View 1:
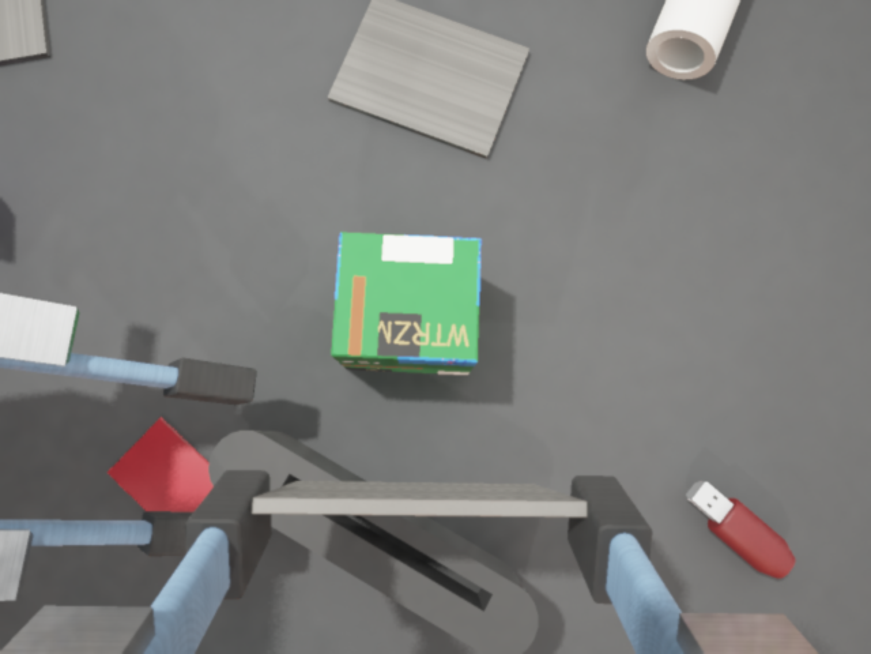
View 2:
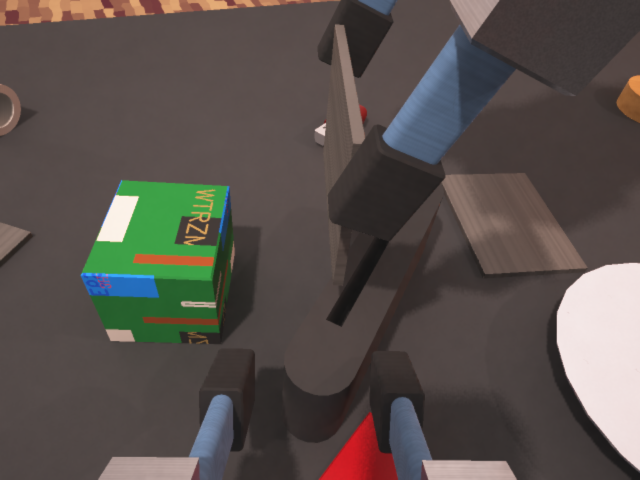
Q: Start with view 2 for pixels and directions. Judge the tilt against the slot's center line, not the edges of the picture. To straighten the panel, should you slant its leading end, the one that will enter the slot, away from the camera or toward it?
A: away

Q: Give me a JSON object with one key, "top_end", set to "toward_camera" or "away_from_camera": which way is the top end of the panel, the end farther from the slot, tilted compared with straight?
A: {"top_end": "away_from_camera"}

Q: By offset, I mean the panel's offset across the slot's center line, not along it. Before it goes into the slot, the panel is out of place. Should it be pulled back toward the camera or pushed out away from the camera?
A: Pulled back

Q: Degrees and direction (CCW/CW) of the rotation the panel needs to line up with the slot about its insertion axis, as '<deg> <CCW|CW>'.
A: 29 CW

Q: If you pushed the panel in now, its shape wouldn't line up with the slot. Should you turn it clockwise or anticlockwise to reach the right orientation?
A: Turn it clockwise.

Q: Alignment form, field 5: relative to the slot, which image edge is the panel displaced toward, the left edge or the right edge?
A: Left edge

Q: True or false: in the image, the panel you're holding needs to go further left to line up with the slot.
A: False

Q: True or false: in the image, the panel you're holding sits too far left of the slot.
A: True
